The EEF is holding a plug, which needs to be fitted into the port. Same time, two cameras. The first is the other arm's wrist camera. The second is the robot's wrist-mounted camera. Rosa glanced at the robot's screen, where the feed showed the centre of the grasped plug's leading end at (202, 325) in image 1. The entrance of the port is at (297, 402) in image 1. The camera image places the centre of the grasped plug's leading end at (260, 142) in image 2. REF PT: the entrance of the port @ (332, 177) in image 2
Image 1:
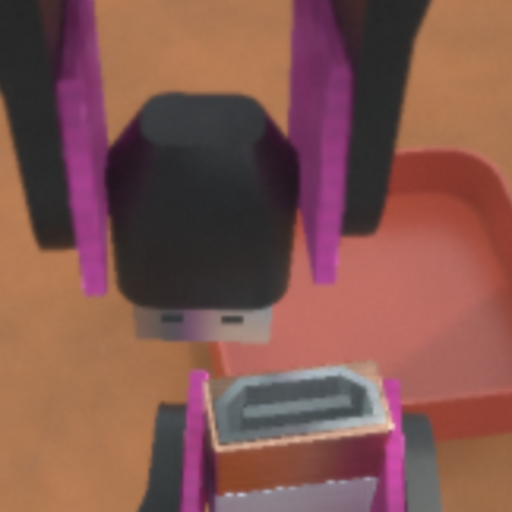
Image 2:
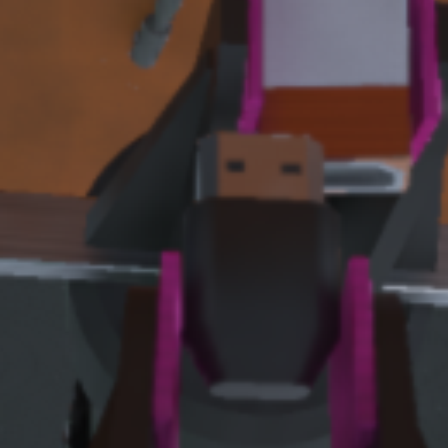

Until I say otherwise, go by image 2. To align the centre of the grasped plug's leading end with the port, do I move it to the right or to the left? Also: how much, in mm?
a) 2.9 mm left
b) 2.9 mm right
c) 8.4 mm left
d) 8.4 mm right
d
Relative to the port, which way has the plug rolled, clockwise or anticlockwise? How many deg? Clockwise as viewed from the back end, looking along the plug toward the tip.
9 deg clockwise
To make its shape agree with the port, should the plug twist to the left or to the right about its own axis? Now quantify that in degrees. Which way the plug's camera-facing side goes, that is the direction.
9 deg left
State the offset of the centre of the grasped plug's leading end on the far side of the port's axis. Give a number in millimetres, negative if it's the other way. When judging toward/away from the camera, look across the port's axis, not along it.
-10.4
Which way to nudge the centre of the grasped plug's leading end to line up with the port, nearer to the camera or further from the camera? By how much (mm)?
10.4 mm further
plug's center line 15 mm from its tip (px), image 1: (202, 231)
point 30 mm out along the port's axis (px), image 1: (322, 194)
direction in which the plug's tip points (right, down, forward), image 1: [-0.01, 0.48, 0.88]
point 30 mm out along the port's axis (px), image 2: (335, 417)
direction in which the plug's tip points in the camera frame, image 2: [0.02, -0.94, 0.33]
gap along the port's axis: 0.8 mm
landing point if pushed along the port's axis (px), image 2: (260, 135)
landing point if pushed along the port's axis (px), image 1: (202, 329)
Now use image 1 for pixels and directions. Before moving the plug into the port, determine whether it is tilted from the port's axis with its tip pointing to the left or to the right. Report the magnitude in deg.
1 deg left
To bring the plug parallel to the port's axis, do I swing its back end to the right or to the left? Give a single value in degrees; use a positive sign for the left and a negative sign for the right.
+1
